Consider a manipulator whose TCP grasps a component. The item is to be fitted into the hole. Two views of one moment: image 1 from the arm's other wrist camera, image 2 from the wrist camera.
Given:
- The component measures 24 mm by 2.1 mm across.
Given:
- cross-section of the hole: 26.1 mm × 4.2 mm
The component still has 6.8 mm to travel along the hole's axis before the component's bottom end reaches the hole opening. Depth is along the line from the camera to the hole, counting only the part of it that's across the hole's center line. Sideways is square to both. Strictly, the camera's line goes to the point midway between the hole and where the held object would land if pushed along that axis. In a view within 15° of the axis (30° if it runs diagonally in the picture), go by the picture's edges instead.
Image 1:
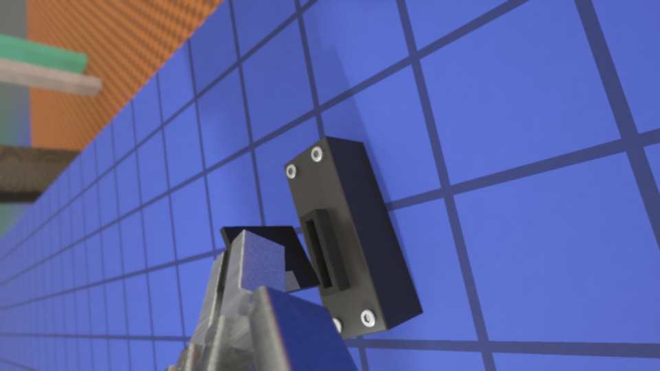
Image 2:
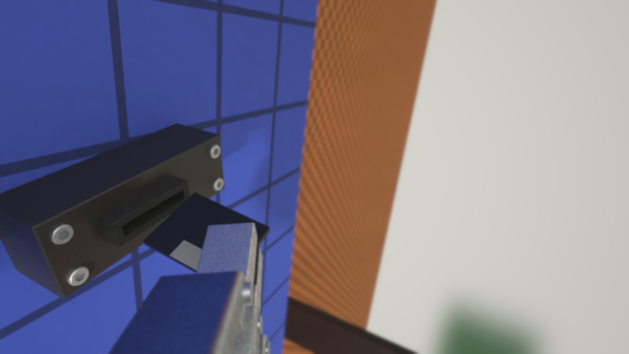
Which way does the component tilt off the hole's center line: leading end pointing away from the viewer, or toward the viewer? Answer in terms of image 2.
Toward

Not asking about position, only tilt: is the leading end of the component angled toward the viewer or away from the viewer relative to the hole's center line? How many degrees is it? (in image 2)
Toward, 6.0°

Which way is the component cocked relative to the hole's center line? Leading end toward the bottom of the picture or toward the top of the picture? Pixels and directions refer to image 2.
Up

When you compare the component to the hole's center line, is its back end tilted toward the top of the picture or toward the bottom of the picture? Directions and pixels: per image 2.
Down

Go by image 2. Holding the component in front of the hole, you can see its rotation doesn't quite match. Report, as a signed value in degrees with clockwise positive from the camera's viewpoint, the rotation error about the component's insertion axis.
-13.6 degrees

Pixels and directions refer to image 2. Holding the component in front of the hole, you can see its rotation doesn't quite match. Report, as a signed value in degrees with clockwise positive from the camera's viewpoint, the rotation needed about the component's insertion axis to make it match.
+13.6 degrees
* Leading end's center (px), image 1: [304, 255]
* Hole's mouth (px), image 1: [318, 252]
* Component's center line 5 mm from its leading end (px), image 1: [295, 256]
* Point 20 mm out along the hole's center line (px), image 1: [276, 259]
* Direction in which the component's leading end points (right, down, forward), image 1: [0.58, 0.08, 0.81]
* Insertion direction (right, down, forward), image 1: [0.67, 0.02, 0.74]
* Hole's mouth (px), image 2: [156, 211]
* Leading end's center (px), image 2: [170, 216]
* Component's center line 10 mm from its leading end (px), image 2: [193, 228]
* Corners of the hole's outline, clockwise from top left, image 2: [122, 226], [183, 189], [185, 198], [125, 237]
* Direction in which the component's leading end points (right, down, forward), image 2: [-0.89, -0.35, 0.30]
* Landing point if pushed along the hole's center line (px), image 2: [156, 210]
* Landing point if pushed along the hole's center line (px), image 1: [317, 253]

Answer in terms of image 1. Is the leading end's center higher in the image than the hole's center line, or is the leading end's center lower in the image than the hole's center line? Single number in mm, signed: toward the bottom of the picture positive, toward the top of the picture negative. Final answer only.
0.1

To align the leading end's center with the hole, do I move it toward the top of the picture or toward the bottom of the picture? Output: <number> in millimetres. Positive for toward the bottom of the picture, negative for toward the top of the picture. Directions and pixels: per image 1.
-0.1
